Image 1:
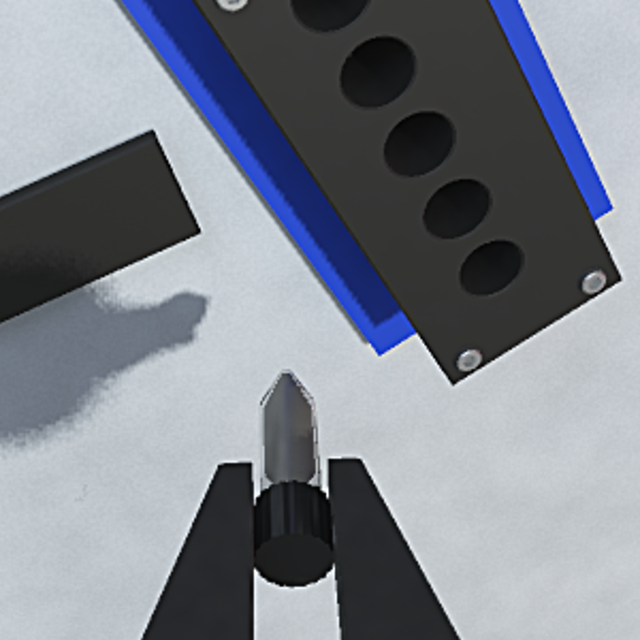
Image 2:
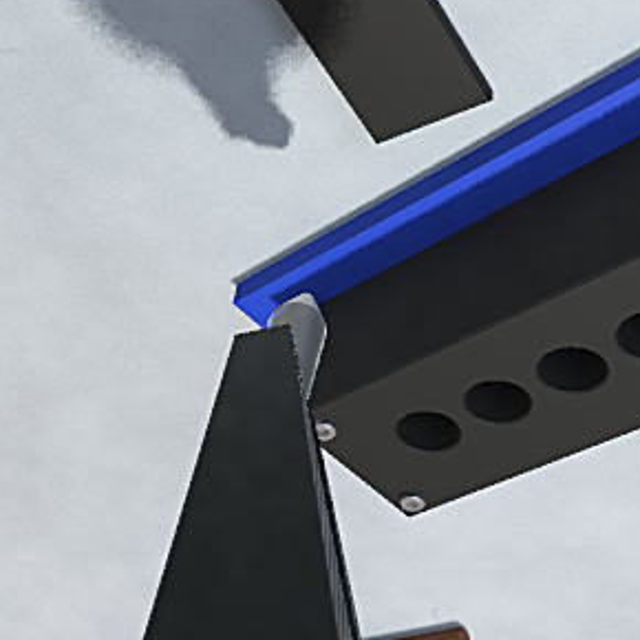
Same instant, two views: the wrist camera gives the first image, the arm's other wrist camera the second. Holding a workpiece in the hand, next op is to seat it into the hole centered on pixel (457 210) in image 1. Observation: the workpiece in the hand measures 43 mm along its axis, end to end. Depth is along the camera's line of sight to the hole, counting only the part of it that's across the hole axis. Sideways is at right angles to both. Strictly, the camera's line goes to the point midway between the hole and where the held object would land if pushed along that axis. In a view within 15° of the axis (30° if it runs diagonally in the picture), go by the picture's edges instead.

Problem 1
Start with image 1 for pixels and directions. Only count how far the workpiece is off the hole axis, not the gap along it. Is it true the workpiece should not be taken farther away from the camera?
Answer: Yes
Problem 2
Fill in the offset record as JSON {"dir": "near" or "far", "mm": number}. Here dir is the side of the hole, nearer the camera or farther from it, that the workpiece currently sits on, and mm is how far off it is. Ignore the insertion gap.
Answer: {"dir": "far", "mm": 13.3}
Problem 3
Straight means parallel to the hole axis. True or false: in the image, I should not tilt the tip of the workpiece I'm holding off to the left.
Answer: False
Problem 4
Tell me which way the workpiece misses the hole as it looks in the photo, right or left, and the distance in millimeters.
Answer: Left, 41.4 millimeters
